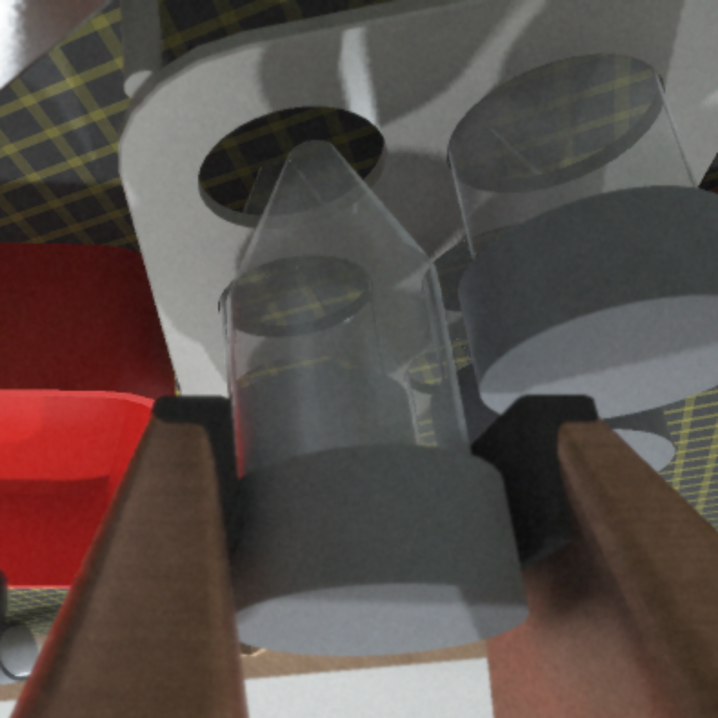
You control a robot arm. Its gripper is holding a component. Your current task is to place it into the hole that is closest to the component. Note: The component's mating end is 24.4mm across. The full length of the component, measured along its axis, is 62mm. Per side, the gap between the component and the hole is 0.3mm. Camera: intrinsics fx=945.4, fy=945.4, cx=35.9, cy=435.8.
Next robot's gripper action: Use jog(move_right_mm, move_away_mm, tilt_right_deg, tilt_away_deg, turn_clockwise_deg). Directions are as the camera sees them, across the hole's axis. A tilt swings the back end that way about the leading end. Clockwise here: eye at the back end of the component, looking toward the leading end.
jog(-3.0, 4.3, 1, 1, 0)

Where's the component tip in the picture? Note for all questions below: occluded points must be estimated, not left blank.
(311, 156)

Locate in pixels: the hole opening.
(290, 173)

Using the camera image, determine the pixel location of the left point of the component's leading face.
(287, 161)

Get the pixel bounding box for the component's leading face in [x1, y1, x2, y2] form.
[287, 139, 335, 172]

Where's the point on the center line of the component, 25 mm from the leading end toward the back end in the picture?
(332, 319)

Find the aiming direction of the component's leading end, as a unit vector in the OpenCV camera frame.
[0.03, -0.90, 0.43]

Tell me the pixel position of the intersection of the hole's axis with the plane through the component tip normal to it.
(291, 182)

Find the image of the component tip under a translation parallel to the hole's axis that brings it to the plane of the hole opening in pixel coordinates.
(310, 147)
